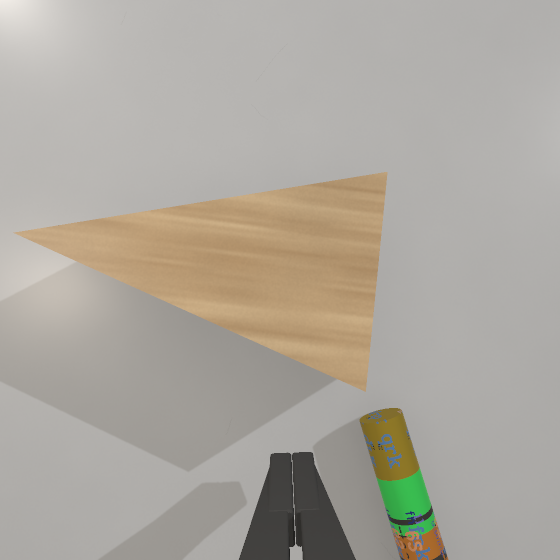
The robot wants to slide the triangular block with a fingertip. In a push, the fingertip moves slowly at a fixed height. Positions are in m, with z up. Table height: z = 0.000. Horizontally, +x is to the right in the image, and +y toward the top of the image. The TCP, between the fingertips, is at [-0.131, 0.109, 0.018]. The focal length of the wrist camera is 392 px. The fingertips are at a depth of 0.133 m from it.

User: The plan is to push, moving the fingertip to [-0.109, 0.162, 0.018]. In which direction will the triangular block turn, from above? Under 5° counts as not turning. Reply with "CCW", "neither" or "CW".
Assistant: CCW

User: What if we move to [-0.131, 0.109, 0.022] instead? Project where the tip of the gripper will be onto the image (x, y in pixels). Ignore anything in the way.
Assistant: [292, 470]

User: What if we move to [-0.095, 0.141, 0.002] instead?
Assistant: [385, 367]

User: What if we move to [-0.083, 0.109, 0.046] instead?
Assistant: [474, 503]

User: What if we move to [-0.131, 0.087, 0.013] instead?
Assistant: [293, 528]
